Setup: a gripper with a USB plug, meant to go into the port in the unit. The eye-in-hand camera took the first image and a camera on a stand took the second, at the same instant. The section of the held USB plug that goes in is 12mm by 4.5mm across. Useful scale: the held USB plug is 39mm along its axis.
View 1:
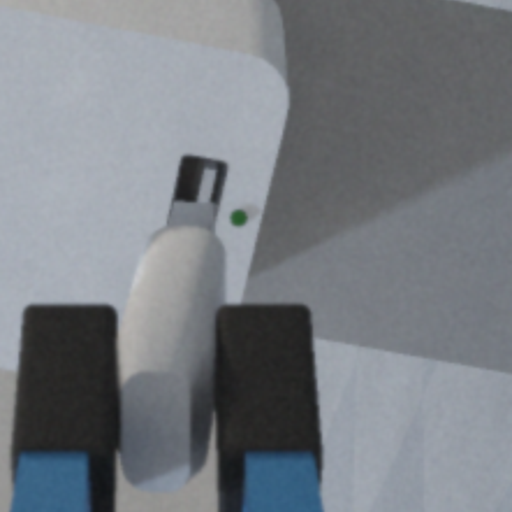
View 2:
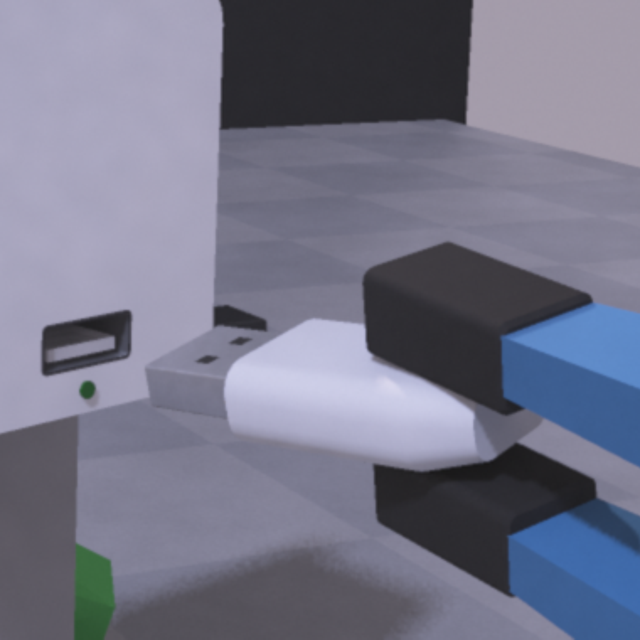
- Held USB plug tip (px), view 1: (194, 253)
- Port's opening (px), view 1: (194, 209)
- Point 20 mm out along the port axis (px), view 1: (191, 294)
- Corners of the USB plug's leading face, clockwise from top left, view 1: (174, 200), (216, 202), (214, 305), (173, 303)
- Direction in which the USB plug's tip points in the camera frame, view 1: [0.10, -0.46, 0.88]
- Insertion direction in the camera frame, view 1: [0.03, -0.53, 0.85]
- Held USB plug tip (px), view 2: (184, 365)
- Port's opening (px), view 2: (87, 342)
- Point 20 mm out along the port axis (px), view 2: (224, 381)
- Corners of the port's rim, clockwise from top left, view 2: (44, 329), (129, 312), (128, 354), (43, 373)
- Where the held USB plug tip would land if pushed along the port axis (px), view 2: (95, 340)
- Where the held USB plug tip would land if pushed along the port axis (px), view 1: (196, 199)
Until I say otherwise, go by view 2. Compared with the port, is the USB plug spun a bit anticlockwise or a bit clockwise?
anticlockwise
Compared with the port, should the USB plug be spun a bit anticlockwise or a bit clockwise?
clockwise
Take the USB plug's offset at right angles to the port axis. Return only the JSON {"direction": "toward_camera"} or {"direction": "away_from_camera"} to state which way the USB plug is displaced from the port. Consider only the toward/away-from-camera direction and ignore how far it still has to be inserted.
{"direction": "away_from_camera"}
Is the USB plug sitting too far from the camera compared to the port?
Yes
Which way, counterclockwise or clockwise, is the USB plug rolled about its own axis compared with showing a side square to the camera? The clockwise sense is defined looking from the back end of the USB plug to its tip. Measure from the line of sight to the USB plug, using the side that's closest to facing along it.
Counterclockwise
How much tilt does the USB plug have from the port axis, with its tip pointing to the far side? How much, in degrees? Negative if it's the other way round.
-1
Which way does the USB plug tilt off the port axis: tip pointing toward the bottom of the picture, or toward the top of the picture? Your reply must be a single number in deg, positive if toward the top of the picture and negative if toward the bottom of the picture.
-6
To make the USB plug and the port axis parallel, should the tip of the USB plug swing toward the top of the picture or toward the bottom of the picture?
Up
